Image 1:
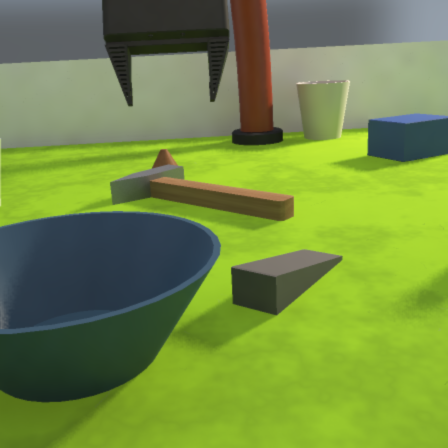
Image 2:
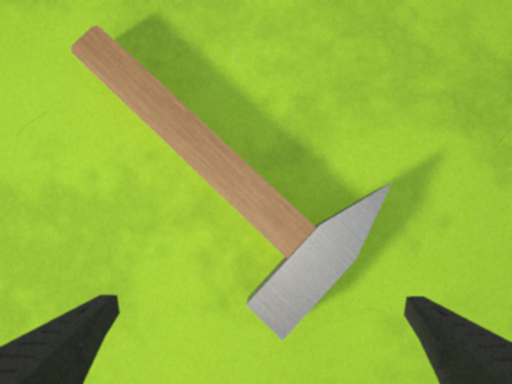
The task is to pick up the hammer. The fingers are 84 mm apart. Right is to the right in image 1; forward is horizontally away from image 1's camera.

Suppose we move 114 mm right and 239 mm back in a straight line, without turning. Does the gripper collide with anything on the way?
No.
